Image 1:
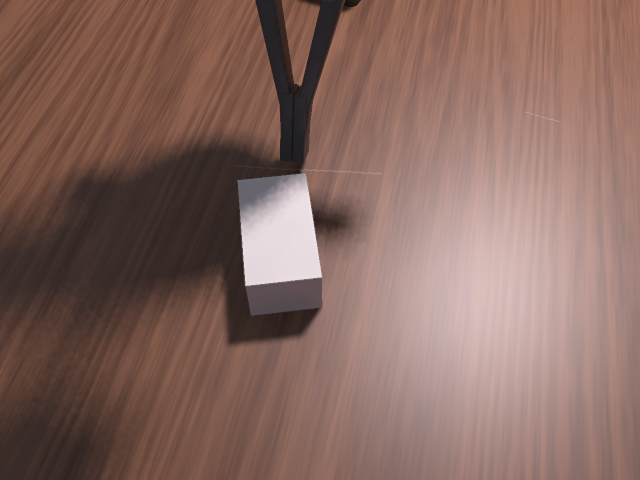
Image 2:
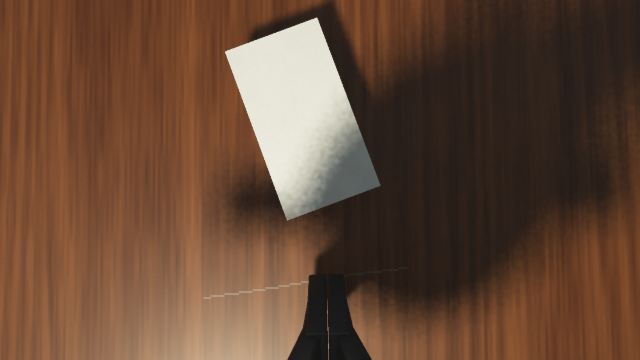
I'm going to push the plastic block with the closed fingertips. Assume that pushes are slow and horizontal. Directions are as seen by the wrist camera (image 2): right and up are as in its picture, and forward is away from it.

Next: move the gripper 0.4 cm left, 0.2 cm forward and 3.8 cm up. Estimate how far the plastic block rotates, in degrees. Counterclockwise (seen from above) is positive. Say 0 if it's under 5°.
0

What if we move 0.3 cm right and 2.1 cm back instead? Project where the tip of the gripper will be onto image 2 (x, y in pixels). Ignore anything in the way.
(339, 307)

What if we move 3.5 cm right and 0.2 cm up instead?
(428, 287)
